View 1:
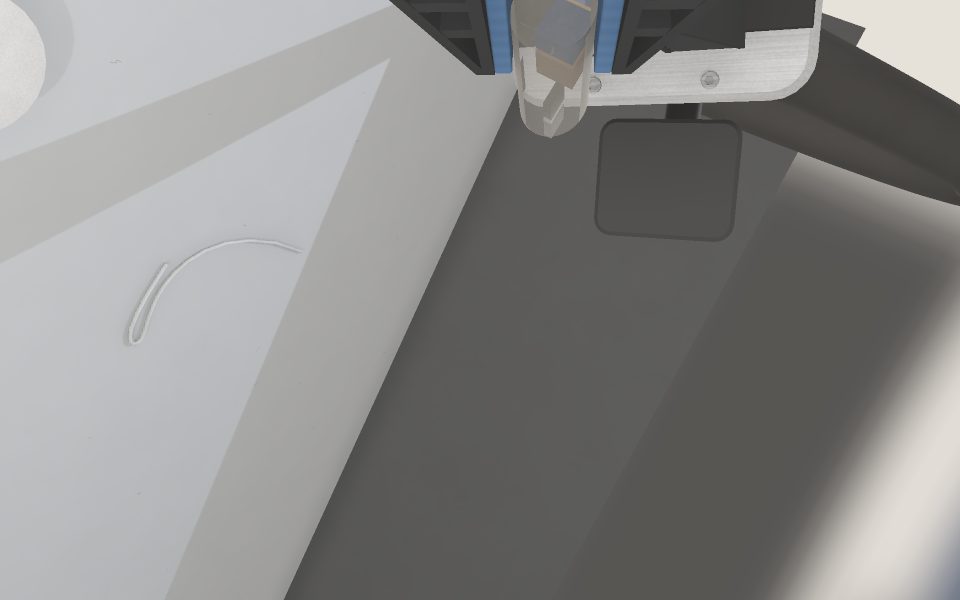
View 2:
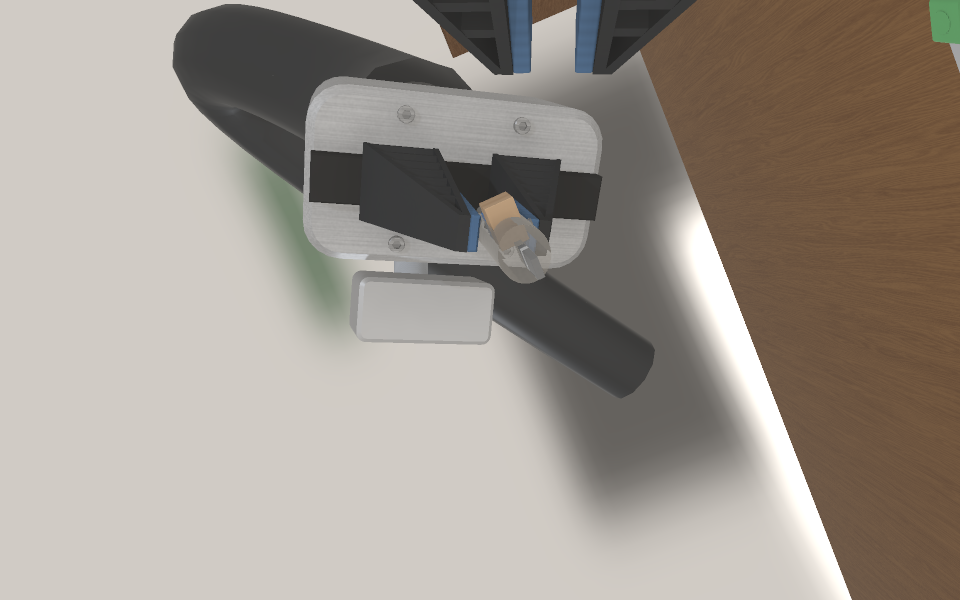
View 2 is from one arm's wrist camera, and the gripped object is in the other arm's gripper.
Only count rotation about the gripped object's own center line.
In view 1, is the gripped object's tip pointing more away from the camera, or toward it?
Away

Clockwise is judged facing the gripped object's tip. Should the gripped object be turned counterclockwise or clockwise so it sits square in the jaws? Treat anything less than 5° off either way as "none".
Clockwise
